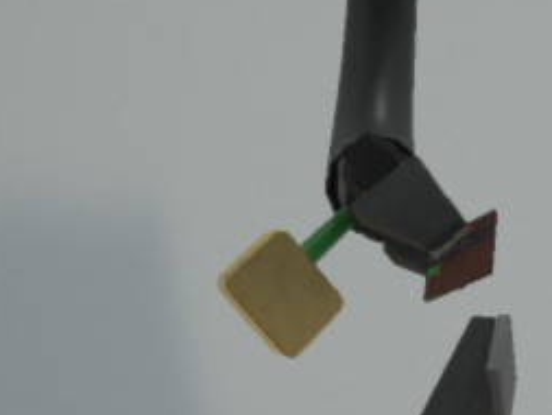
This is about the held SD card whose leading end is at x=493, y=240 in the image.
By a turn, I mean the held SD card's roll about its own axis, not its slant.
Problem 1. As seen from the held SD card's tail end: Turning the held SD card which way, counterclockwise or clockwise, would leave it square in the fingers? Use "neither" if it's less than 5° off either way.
counterclockwise
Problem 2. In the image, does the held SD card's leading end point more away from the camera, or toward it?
toward
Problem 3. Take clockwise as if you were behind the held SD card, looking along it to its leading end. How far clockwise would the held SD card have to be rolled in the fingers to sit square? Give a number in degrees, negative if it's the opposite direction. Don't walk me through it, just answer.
-24
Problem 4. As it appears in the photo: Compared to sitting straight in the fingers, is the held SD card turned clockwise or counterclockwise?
counterclockwise
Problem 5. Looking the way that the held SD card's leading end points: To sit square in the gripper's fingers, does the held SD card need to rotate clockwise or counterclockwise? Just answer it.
counterclockwise
